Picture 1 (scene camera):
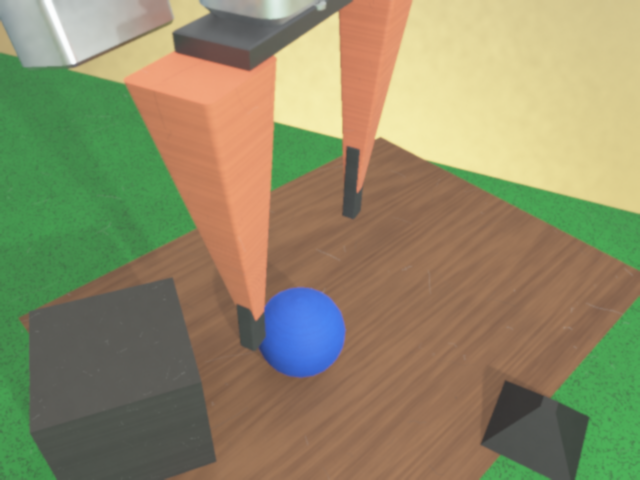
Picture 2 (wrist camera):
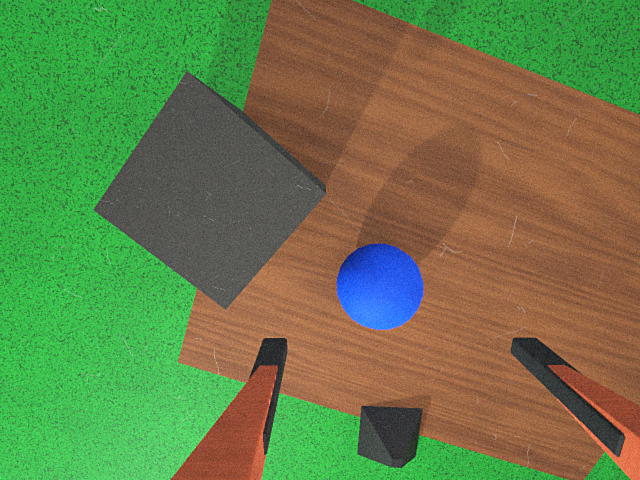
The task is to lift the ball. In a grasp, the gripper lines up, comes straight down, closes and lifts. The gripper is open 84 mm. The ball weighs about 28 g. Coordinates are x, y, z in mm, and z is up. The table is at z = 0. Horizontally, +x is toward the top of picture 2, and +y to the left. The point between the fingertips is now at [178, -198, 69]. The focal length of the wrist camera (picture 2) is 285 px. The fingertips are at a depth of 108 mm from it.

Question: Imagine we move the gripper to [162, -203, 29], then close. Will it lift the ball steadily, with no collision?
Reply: No

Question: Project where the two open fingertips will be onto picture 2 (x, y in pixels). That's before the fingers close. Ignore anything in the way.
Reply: [305, 326] and [465, 326]
